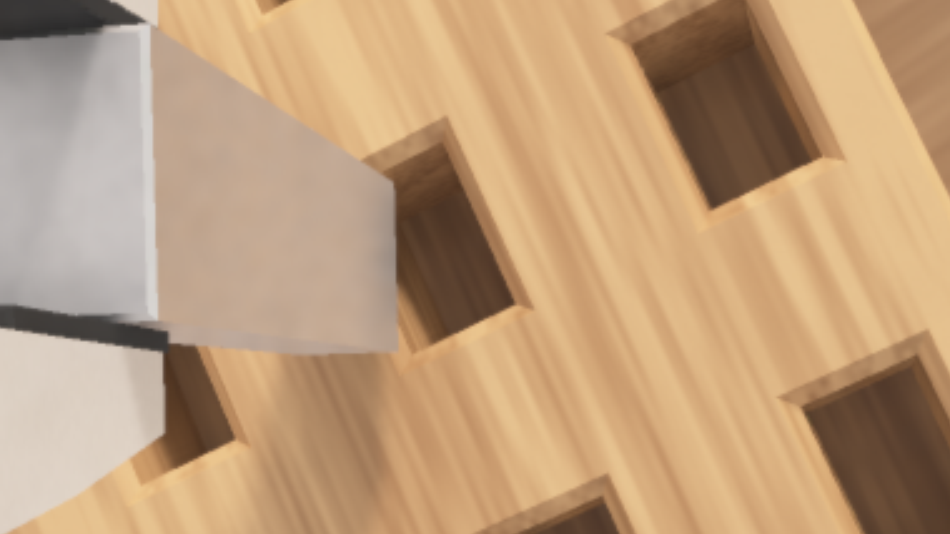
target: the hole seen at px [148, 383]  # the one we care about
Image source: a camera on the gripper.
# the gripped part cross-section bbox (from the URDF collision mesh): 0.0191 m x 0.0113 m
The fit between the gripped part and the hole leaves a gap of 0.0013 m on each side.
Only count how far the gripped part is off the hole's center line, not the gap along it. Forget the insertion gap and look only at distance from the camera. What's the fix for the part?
Move it away from the camera.
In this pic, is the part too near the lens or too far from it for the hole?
Too near
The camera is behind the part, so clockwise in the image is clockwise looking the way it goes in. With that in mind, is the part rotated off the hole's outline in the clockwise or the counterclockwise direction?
It's rotated off in the clockwise direction.
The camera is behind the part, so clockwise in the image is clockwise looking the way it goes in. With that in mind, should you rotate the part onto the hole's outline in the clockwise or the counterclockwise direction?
Rotate it in the counterclockwise direction.
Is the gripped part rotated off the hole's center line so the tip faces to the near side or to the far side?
far side
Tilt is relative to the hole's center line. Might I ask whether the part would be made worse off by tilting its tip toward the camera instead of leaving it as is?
No
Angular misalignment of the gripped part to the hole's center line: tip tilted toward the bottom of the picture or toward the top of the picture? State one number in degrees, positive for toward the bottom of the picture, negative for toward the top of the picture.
-1
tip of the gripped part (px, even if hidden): (348, 269)
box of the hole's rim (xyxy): [68, 279, 230, 486]
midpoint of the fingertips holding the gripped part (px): (89, 197)
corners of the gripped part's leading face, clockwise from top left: (301, 192), (390, 188), (394, 347), (306, 350)
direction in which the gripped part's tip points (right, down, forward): [0.19, -0.02, 0.98]
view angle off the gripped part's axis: 13 deg
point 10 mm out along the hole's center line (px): (114, 379)
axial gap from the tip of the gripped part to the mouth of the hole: 8.8 mm
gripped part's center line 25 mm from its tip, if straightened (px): (275, 243)
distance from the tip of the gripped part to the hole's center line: 30.8 mm
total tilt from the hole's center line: 5 deg
